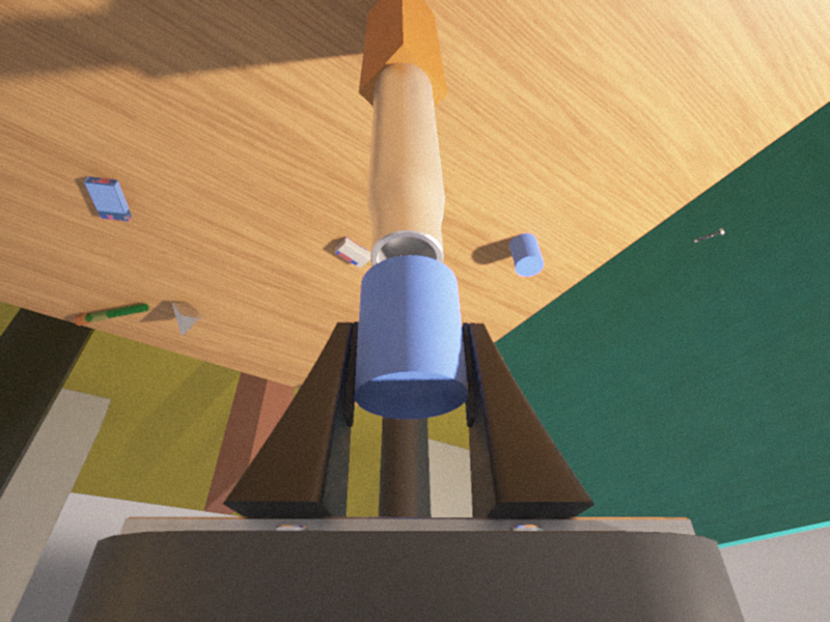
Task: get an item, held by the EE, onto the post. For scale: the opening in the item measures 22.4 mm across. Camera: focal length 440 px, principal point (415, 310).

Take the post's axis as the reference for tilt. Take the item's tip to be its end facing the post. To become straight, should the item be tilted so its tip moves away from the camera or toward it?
It should be tilted so its tip moves away from the camera.
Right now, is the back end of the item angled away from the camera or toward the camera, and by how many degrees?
Away from the camera, 5 degrees
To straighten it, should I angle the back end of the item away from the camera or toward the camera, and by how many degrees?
Toward the camera, 5 degrees
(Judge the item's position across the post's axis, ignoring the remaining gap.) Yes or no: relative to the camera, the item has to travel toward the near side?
No
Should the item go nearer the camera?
No
